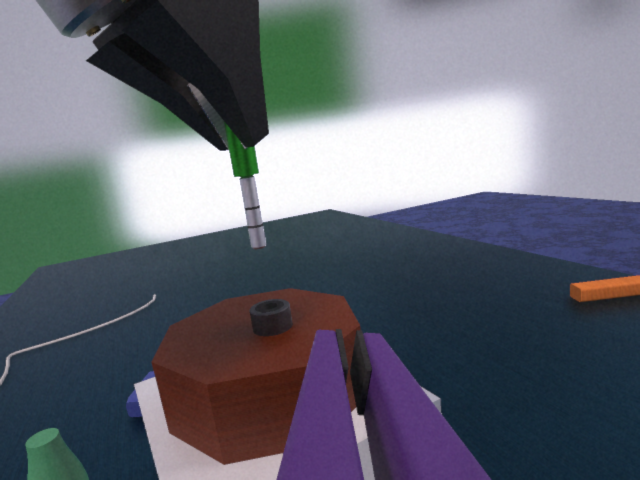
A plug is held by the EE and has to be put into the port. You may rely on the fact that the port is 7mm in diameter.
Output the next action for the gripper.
It's lined up and straight, so push it straight in.
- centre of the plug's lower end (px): (259, 247)
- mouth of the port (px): (269, 306)
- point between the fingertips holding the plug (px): (244, 144)
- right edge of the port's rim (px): (277, 304)
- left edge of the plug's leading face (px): (253, 248)
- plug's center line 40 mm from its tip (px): (242, 149)
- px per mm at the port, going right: 2.3
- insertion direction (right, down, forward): [0.13, 0.96, 0.23]
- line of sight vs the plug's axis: 77°
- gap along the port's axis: 26.2 mm
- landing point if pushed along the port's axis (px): (268, 306)
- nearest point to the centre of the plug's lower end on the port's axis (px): (259, 247)
